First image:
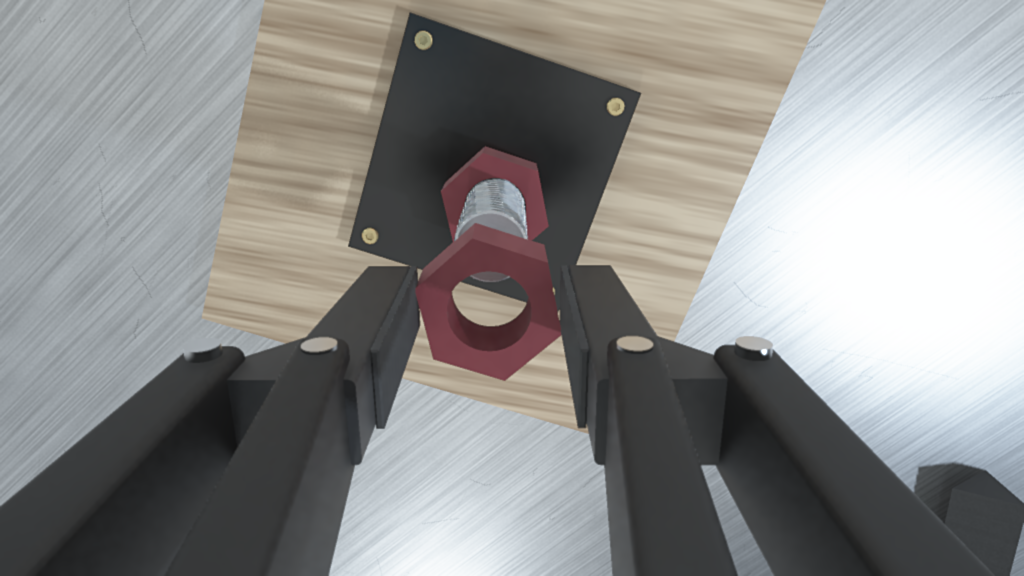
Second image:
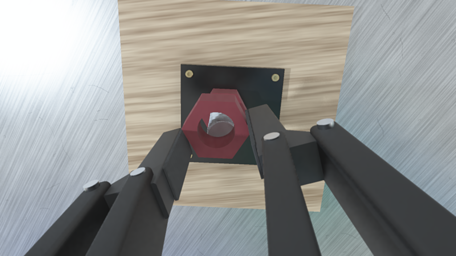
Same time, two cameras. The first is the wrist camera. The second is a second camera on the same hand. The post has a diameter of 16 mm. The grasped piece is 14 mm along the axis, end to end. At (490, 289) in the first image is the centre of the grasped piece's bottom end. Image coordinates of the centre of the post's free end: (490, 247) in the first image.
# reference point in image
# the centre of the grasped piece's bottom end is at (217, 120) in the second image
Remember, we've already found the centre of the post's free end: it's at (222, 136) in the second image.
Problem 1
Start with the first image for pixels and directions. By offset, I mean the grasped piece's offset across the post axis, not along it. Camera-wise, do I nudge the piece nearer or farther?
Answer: nearer
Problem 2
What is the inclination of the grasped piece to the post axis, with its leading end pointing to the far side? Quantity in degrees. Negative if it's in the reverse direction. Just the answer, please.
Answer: 1
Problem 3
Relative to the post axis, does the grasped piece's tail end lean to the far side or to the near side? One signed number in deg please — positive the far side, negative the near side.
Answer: -1
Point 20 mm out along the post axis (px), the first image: (487, 277)
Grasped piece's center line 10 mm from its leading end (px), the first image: (489, 305)
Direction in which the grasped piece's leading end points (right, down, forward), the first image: [0.00, -0.31, 0.95]
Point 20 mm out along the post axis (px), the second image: (221, 153)
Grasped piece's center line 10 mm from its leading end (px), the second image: (216, 127)
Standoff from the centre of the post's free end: 1.4 mm
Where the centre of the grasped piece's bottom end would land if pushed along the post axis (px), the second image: (217, 119)
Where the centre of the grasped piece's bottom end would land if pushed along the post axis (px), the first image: (490, 287)
